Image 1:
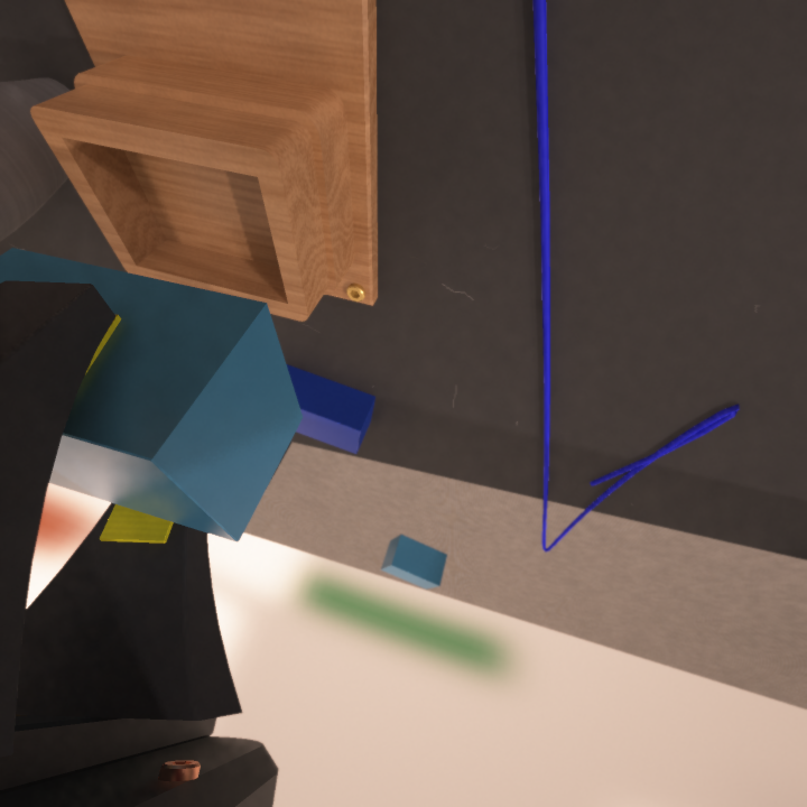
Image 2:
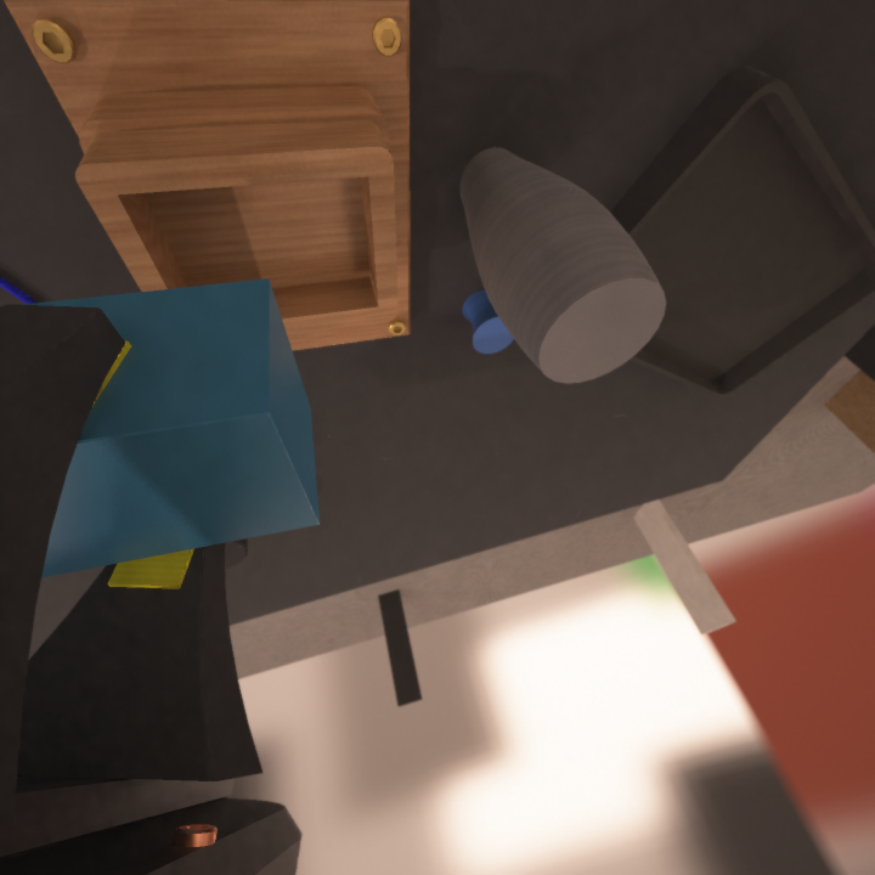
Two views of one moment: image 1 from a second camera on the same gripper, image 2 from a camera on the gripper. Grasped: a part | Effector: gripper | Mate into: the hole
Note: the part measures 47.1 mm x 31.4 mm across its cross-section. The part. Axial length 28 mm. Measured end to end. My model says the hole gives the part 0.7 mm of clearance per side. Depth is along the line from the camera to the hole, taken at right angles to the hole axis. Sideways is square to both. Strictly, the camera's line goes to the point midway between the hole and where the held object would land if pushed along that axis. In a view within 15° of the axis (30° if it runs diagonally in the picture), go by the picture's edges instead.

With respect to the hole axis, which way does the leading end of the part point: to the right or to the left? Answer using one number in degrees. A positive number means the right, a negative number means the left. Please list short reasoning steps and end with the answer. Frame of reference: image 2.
Leading end at (158, 370)
20 mm back along its center line: (139, 462)
If it were straight, that would be at (143, 462)
The difference has a component of 4.7 px to the left
At about 7.88 px/mm, that's 4.7 / 7.88 = 0.6 mm
Its rear end leans asin(0.6 / 20) = 2° that way, so its leading end points to the right
So: 2
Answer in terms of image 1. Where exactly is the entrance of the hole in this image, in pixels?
(186, 229)
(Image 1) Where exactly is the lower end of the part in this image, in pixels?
(176, 342)
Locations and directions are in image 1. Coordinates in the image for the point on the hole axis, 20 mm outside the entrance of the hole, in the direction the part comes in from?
(130, 276)
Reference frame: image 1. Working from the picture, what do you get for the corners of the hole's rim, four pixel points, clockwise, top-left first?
(61, 137), (257, 177), (288, 303), (136, 265)
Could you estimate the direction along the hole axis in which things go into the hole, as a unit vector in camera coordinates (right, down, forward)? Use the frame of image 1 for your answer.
[0.30, -0.77, 0.56]
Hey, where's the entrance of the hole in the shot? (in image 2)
(271, 260)
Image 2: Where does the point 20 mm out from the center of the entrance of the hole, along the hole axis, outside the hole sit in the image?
(274, 314)
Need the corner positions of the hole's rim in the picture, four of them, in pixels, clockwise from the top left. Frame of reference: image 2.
(117, 194), (368, 176), (378, 306), (189, 330)
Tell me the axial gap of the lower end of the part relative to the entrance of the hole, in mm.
33.1 mm
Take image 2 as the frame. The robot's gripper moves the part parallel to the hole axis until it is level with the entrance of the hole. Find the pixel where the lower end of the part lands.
(175, 267)
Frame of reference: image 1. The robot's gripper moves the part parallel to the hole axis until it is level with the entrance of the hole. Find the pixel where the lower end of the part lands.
(261, 249)
